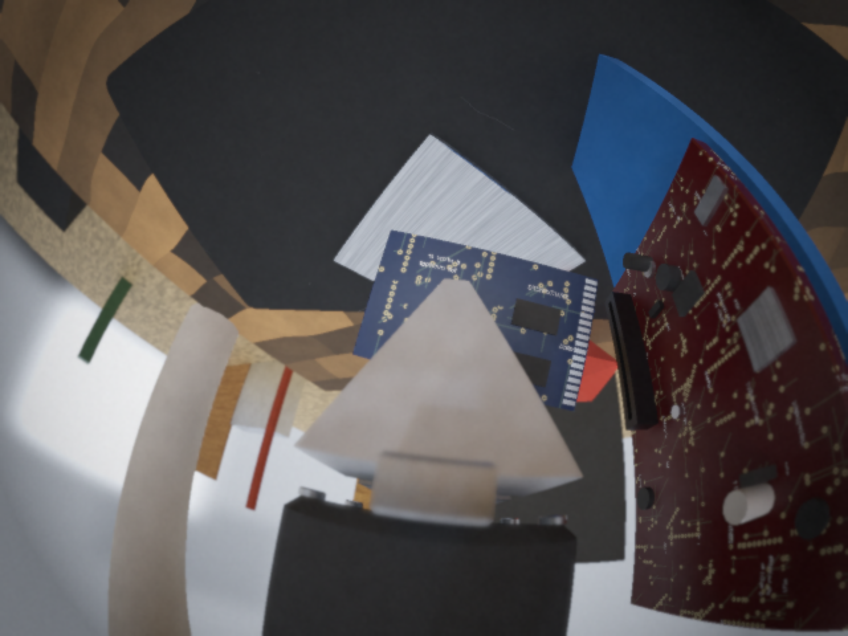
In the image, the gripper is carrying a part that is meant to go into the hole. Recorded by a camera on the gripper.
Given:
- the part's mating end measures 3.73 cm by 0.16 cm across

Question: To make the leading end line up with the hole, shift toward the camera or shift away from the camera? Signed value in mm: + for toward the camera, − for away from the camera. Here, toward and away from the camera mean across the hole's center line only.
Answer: +0.8

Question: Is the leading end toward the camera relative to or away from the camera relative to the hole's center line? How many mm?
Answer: away, 0.8 mm

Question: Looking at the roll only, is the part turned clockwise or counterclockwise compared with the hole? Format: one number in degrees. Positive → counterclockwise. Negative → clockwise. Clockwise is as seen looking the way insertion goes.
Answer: -24

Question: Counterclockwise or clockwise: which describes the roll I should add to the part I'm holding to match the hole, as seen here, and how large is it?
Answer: Counterclockwise, 24°.

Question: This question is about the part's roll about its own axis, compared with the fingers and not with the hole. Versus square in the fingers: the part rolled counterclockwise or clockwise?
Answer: clockwise

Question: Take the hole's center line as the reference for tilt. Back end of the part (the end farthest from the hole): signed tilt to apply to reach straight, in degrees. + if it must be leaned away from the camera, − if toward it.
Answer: -3°

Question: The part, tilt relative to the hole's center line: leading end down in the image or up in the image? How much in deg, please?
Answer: down, 9°

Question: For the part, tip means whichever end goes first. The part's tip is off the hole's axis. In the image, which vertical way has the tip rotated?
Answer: Down
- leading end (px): [588, 344]
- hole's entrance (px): [621, 355]
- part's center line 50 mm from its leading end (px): [412, 299]
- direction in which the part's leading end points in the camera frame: [0.96, 0.24, -0.14]

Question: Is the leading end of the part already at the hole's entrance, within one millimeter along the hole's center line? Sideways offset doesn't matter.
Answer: no
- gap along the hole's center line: 10.6 mm
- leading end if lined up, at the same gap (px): [588, 353]
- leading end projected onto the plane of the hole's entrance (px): [620, 346]
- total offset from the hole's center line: 2.6 mm
